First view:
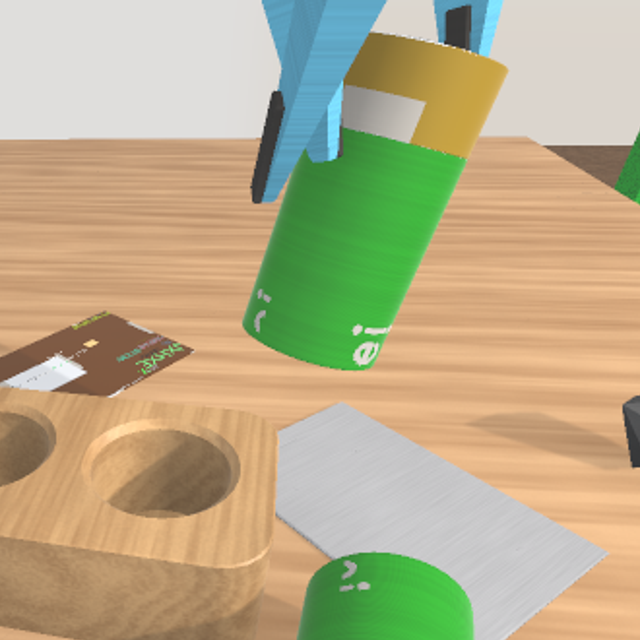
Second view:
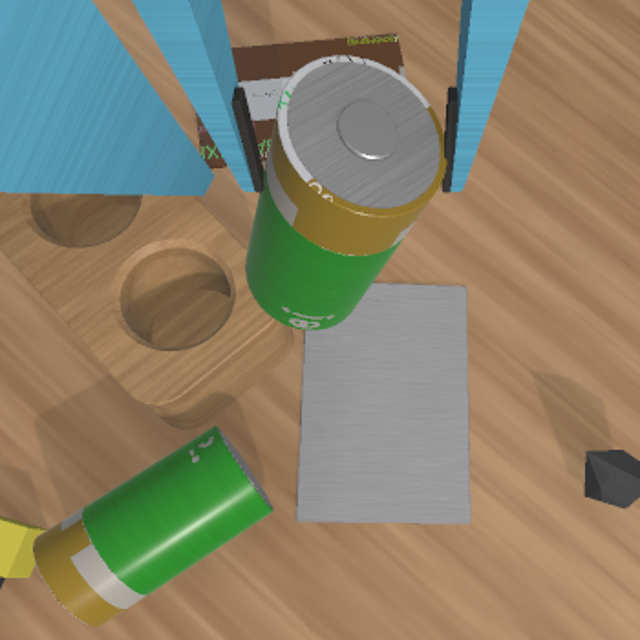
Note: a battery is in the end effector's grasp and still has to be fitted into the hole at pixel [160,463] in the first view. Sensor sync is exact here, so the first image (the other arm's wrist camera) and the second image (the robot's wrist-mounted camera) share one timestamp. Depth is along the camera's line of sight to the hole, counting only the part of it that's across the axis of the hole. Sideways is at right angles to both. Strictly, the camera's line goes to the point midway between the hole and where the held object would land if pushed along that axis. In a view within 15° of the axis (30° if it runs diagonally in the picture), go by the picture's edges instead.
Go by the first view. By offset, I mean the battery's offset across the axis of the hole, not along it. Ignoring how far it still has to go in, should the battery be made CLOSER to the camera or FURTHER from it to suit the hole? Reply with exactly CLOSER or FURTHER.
CLOSER
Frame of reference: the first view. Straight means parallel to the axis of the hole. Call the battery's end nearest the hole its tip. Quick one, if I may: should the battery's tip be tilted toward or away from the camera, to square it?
Away
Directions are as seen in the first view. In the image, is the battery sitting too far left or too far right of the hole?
Right
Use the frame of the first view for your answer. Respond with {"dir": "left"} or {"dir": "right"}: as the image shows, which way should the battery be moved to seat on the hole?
{"dir": "left"}
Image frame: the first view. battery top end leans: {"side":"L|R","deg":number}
{"side":"R","deg":12}
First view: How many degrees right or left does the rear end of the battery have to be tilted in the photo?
12° left.
